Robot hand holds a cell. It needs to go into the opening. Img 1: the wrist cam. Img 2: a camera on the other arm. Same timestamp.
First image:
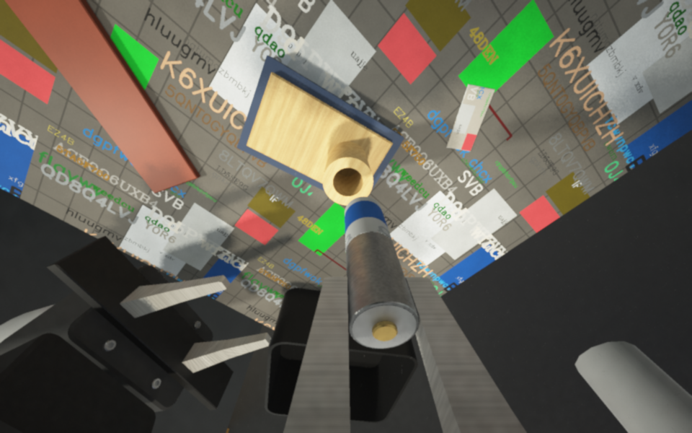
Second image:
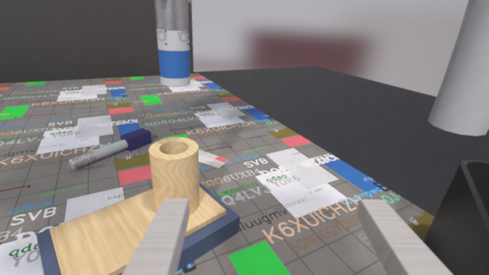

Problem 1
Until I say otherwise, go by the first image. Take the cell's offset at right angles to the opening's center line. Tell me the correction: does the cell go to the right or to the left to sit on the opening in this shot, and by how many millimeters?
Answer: To the left, 5.2 millimeters
